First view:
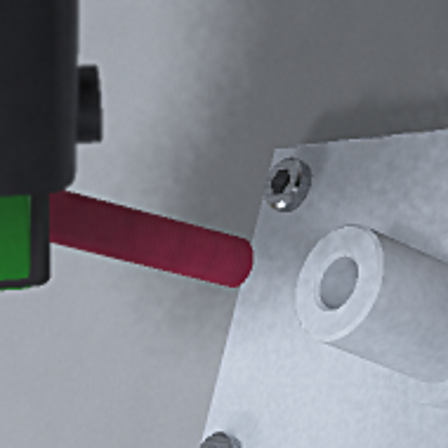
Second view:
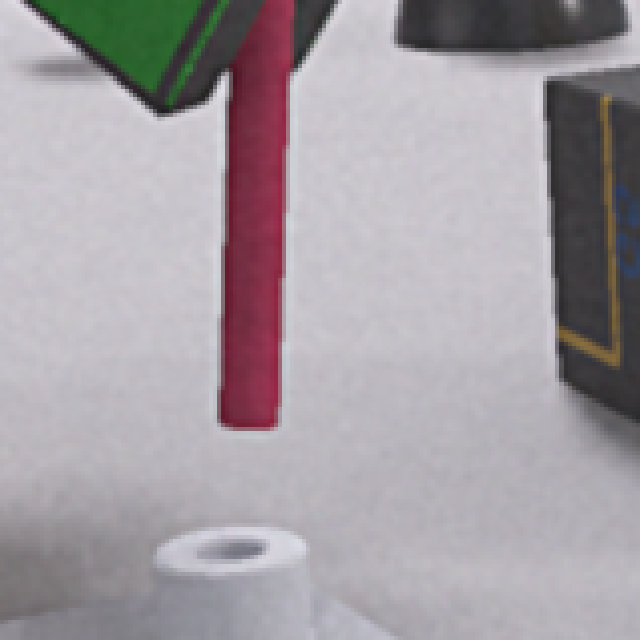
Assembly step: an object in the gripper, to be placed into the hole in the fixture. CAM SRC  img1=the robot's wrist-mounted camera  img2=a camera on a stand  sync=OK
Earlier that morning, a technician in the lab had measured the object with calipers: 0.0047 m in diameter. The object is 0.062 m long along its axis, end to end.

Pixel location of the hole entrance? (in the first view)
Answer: (335, 281)

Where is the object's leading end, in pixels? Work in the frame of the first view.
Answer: (238, 263)

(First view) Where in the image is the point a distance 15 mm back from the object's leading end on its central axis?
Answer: (107, 229)

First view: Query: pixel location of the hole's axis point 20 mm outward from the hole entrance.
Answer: (171, 212)

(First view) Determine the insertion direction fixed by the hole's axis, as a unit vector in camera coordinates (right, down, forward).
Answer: [0.82, 0.32, 0.48]

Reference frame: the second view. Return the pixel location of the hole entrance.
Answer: (230, 549)

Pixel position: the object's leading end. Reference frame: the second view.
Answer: (248, 425)

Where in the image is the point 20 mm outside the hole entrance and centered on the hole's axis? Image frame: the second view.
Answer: (210, 294)

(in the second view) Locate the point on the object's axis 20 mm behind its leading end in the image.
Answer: (256, 161)

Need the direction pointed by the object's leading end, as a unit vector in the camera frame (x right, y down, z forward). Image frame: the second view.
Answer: [-0.03, 0.99, 0.16]

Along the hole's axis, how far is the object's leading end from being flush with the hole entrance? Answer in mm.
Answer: 10.0 mm

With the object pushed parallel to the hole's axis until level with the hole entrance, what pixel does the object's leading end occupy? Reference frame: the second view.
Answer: (258, 552)

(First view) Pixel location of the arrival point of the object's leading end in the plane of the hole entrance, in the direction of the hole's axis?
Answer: (317, 295)

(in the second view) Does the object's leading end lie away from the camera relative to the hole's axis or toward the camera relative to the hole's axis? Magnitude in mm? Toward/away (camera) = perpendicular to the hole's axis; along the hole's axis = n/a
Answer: Toward, 1.3 mm

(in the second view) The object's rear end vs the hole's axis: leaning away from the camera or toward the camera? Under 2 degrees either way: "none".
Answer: Away

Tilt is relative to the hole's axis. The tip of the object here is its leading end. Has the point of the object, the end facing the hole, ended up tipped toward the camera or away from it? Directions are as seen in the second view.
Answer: Toward the camera
